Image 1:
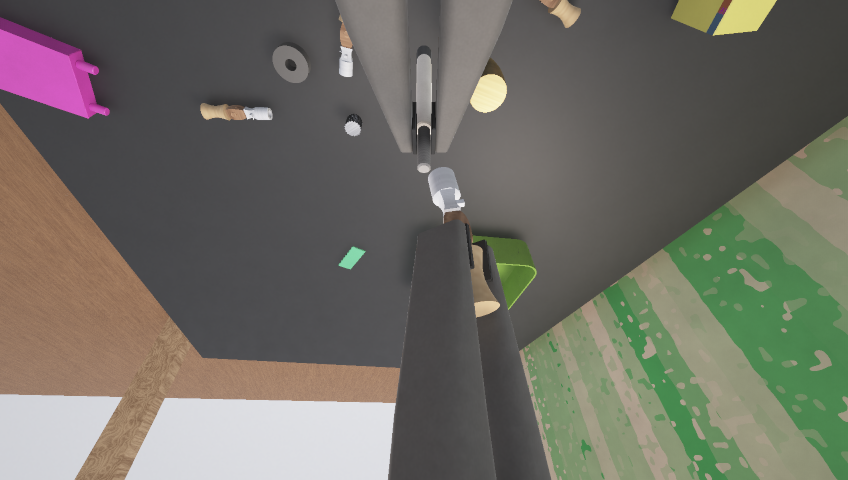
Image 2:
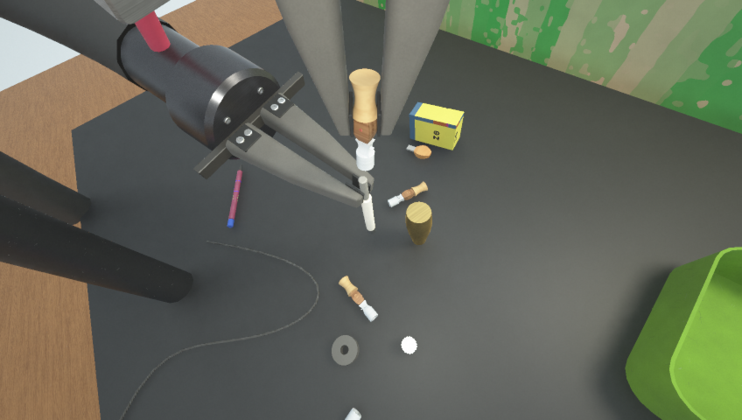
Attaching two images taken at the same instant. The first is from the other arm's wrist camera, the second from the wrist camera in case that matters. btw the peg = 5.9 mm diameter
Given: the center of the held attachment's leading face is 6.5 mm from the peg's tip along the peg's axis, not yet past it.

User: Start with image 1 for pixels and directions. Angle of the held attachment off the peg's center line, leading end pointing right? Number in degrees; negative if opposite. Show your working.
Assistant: Leading end at [441, 176]
50 mm back along its center line: [470, 285]
If it were straight, that would be at [445, 288]
The difference has a component of 24.5 px right
At about 3.09 px/mm, that's 24.5 / 3.09 = 7.9 mm
Its back end leans asin(7.9 / 50) = 9° that way, so its leading end points left
=> -9

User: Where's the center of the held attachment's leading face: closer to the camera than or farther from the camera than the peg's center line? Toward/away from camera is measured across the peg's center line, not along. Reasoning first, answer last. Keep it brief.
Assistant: Image 1: leading end at [441, 176], peg at [424, 169]
Image 2: leading end at [365, 164], peg at [362, 179]
Let g be the gap along the axis, d the offset away from image 1's camera, and s the offset to the right in image 1
s ≈ 7.2 mm
In image 1 it looks 3.1 mm out along the axis: 0.69 g + 0.72 d - 0.03 s = 3.1
In image 2 it looks 9.0 mm out along the axis: 0.52 g - 0.56 d + 0.64 s = 9.0
Solving: g = 6.6 mm, d = -1.7 mm
=> Closer

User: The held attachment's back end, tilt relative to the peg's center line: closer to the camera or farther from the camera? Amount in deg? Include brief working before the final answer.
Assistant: Leading end at [441, 176]
50 mm back along its center line: [470, 285]
If it were straight, that would be at [445, 288]
The difference has a component of 0.7 px closer to the camera
At about 1.24 px/mm, that's 0.7 / 1.24 = 0.6 mm
Its back end leans asin(0.6 / 50) = 1° that way, so its leading end points farther from the camera
=> Closer, 1 deg
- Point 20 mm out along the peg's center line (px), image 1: [424, 204]
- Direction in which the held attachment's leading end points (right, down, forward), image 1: [-0.16, -0.82, 0.54]
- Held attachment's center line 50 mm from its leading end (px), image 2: [364, 94]
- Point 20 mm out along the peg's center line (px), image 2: [359, 161]
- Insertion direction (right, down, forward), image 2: [0.06, 0.41, 0.91]
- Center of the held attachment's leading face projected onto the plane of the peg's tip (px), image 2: [366, 170]
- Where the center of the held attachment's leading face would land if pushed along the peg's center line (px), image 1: [440, 165]

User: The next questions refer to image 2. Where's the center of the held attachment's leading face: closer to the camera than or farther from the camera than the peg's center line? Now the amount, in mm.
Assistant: Farther, 6.6 mm

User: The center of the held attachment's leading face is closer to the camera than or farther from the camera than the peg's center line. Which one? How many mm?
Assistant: Farther, 6.6 mm
